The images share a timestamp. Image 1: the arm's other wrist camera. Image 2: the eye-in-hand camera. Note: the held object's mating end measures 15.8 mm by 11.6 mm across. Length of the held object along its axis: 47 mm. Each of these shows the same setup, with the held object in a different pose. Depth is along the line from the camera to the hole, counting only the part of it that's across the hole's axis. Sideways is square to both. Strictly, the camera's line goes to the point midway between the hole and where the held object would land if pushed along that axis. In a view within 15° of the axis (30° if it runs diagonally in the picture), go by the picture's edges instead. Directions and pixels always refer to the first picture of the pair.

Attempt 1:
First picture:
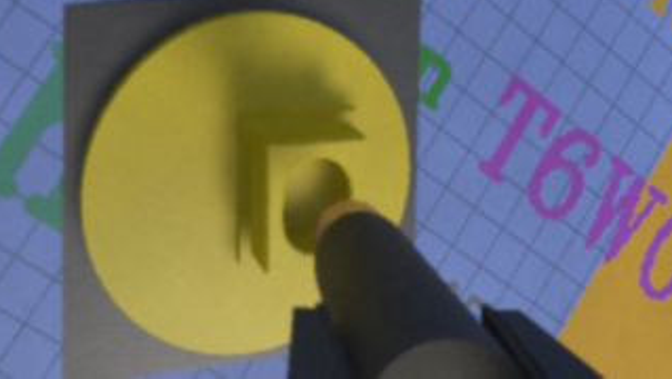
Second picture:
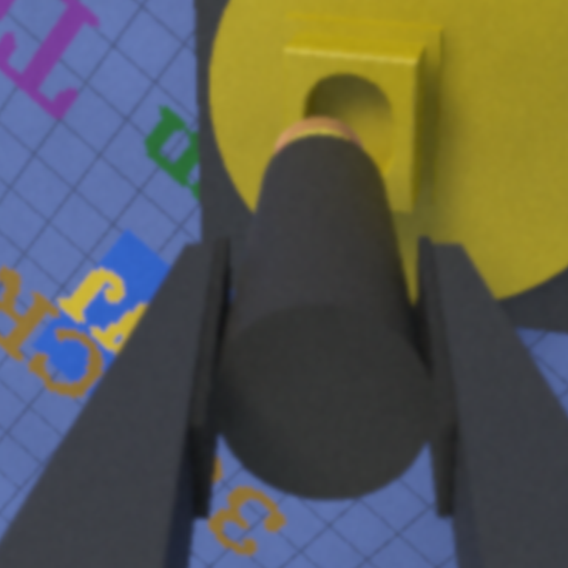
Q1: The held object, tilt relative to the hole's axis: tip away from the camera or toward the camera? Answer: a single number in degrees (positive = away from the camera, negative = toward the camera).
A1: 12
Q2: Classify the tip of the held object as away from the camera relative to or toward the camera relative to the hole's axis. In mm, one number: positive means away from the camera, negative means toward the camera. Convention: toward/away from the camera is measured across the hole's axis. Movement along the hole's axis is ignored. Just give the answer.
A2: 0.2
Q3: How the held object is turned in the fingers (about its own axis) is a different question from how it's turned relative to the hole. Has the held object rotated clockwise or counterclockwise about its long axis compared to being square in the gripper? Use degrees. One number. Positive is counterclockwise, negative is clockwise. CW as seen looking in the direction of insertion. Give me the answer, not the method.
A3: 14
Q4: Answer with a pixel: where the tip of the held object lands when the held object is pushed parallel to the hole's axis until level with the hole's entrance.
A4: [317, 207]

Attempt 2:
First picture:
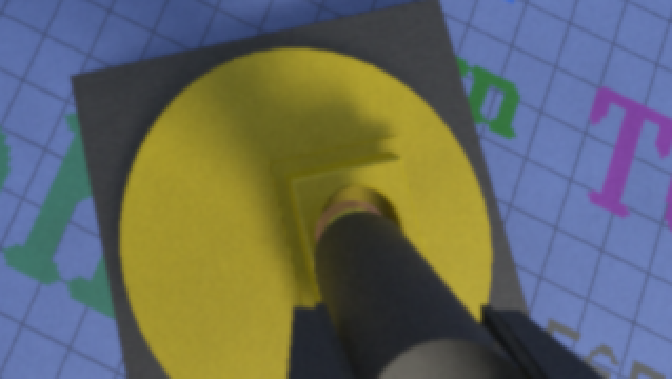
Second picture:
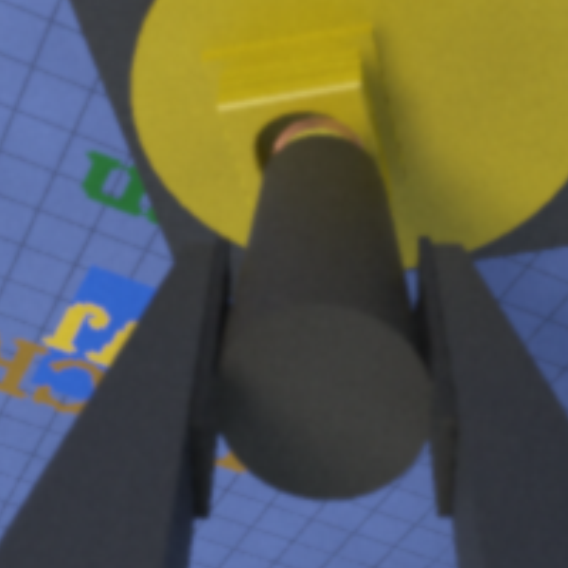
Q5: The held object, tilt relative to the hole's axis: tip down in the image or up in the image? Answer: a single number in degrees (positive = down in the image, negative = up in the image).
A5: -13
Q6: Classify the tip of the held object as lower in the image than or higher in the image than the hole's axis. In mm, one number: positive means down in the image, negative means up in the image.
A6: 0.5
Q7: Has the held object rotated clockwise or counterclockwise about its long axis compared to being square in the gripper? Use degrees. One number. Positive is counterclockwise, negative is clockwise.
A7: 15
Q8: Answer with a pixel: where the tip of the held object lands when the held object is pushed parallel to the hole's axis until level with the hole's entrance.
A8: [352, 245]

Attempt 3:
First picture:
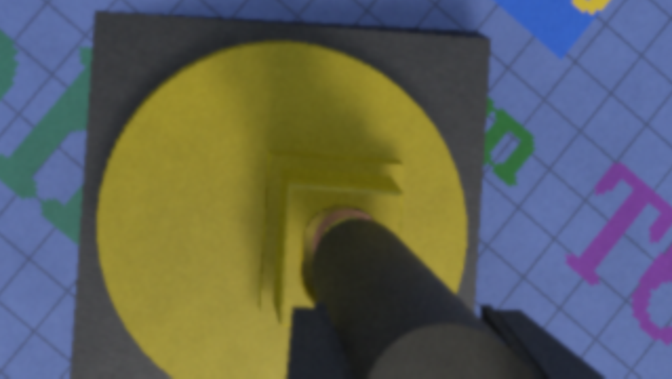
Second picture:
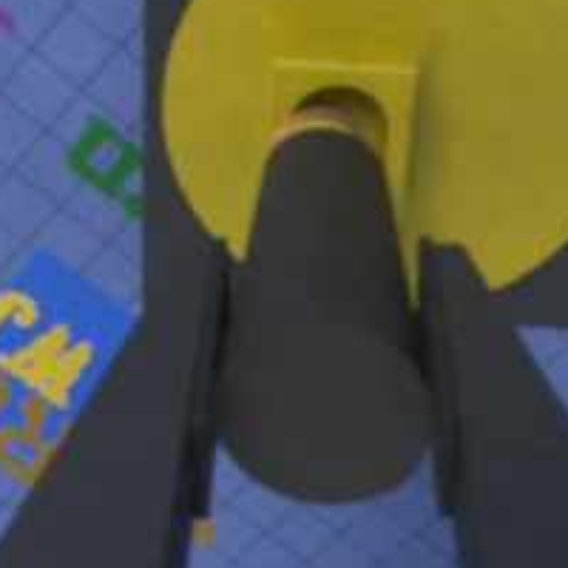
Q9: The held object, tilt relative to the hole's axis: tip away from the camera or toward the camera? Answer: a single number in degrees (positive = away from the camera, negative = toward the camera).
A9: 3
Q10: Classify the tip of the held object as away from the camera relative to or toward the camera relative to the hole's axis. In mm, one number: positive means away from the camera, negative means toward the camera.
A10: -0.2
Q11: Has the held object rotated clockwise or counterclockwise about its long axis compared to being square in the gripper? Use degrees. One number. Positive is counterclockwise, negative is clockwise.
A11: 21
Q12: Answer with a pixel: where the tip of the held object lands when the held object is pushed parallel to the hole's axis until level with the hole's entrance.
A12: [351, 254]

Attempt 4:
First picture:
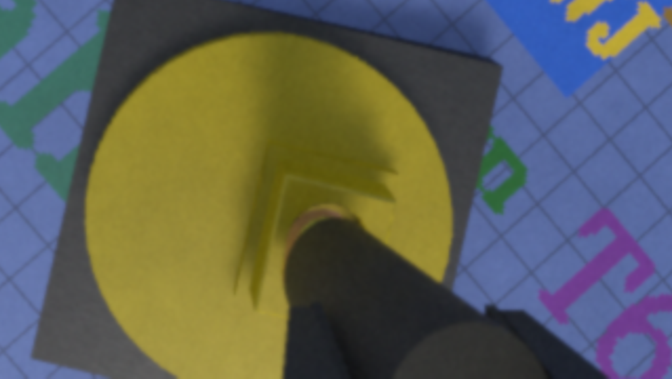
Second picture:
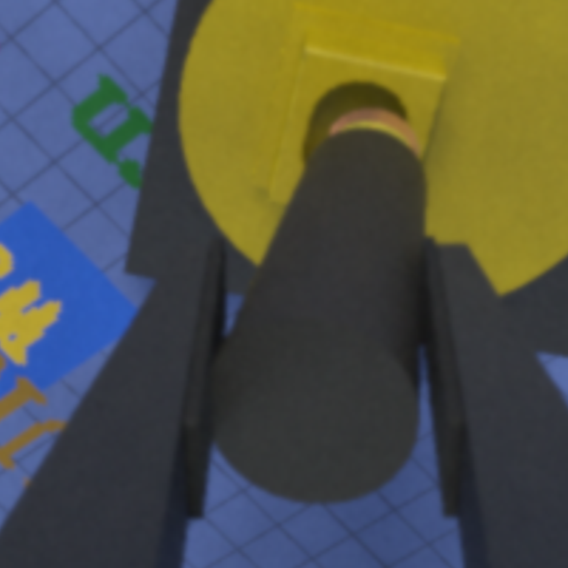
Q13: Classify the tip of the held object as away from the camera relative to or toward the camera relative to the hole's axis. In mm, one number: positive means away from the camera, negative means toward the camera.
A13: -1.8
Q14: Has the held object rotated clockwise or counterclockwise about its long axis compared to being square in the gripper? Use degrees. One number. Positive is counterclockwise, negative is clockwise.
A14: -9
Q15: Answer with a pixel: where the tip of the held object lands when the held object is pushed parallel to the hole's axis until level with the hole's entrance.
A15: [314, 249]

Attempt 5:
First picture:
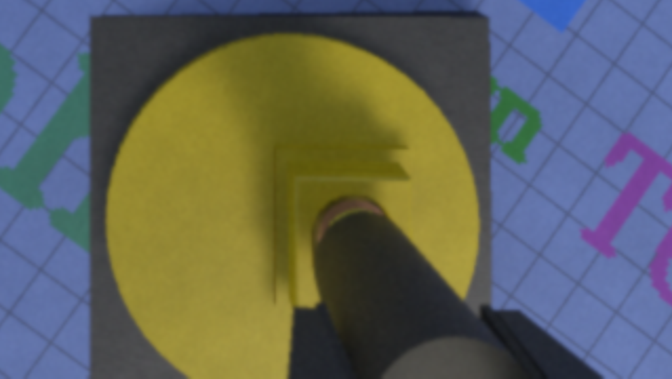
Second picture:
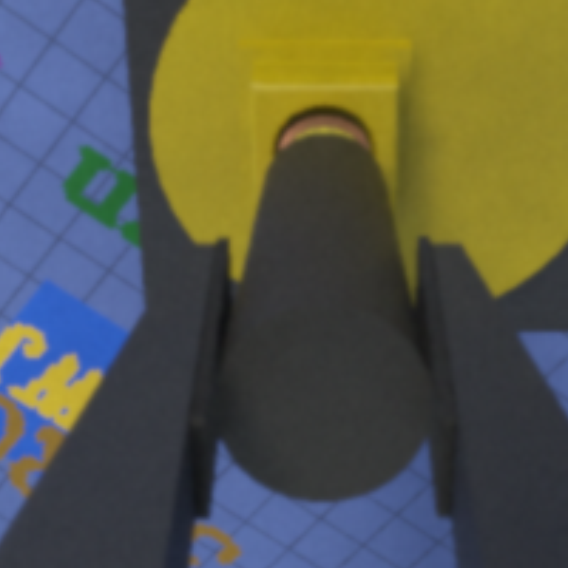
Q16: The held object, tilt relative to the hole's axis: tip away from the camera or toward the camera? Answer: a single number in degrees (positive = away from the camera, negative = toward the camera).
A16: 0
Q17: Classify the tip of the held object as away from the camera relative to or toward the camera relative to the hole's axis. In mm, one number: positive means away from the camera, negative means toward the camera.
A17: -0.3
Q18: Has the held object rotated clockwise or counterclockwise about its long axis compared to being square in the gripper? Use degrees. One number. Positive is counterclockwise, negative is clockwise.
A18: 0
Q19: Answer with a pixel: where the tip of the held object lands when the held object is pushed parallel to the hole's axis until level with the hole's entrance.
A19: [353, 248]

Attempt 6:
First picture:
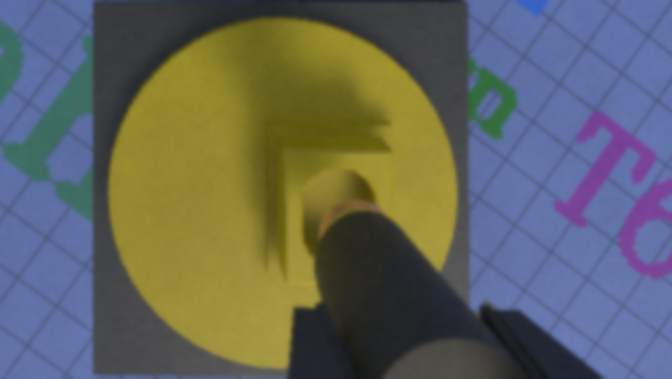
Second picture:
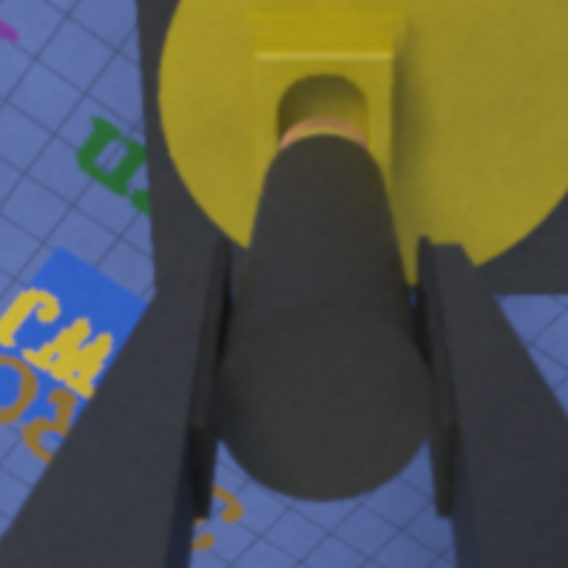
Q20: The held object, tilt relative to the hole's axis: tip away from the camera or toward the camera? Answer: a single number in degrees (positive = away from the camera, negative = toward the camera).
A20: 0
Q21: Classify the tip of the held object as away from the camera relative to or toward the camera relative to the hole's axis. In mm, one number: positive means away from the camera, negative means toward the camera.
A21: 0.0
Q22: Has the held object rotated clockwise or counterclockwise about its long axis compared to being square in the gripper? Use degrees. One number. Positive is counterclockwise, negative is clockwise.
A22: 0
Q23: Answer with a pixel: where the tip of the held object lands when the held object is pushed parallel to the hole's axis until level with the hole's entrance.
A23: [339, 218]
